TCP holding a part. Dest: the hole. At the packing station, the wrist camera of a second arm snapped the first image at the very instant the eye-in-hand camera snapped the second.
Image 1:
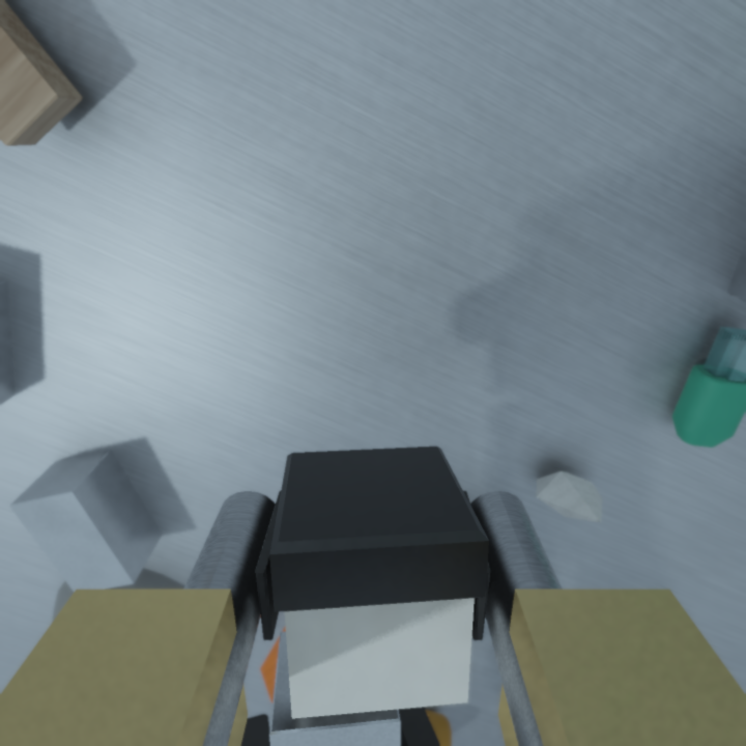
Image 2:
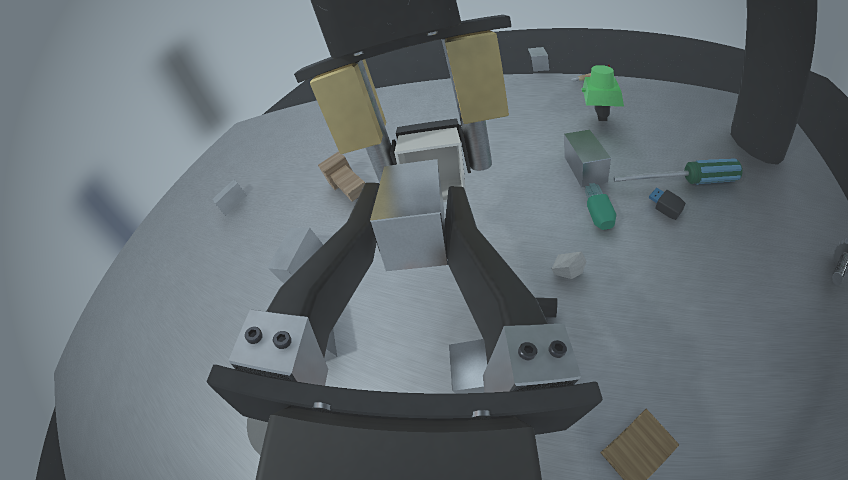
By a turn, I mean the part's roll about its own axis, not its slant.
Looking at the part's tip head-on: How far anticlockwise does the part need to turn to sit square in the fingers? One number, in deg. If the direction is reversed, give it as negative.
11
